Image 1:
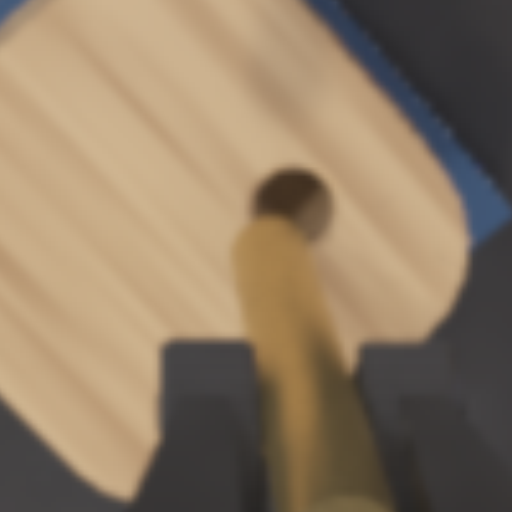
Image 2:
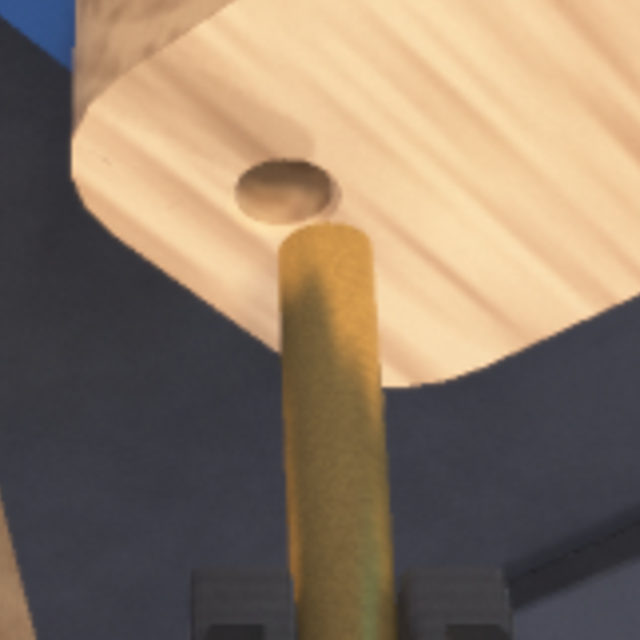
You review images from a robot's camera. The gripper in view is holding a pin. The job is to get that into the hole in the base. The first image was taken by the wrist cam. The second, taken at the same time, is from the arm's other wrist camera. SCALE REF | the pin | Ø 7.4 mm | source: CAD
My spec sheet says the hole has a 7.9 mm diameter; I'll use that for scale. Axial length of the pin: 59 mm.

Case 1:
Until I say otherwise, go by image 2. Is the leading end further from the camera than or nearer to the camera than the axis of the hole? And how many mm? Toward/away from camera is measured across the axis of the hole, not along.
Nearer, 2.1 mm
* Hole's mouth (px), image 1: [294, 208]
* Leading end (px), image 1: [270, 255]
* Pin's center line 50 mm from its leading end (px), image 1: [329, 489]
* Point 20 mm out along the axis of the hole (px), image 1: [316, 274]
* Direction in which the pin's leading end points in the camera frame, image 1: [0.00, -0.41, 0.91]
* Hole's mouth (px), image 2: [283, 198]
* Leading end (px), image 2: [325, 253]
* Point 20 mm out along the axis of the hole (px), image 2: [291, 404]
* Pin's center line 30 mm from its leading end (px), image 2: [342, 591]
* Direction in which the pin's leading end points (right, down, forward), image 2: [0.00, -0.90, 0.44]
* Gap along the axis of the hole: 7.5 mm
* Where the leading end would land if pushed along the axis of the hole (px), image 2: [321, 178]
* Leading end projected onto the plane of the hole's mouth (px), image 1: [264, 232]
